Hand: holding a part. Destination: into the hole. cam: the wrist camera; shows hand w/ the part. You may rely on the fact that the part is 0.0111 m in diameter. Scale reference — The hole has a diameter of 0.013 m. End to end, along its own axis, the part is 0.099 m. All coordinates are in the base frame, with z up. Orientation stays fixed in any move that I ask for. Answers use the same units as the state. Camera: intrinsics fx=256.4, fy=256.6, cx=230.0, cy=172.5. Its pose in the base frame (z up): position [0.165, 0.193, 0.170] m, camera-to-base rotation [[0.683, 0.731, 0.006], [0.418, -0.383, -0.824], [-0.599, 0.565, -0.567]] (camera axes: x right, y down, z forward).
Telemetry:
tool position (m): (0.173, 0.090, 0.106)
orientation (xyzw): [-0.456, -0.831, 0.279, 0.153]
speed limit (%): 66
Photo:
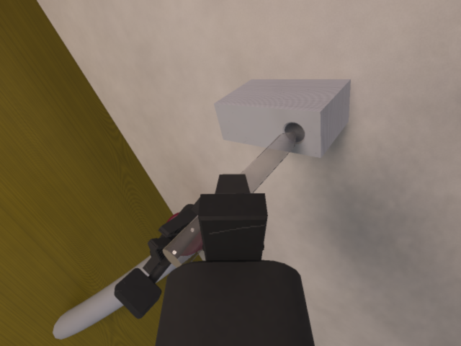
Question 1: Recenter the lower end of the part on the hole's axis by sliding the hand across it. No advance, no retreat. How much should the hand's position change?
(0.000, 0.000, 0.000)

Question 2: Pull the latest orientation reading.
[-0.456, -0.831, 0.279, 0.153]

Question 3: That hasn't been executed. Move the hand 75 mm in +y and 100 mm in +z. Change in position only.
(0.000, 0.075, 0.100)
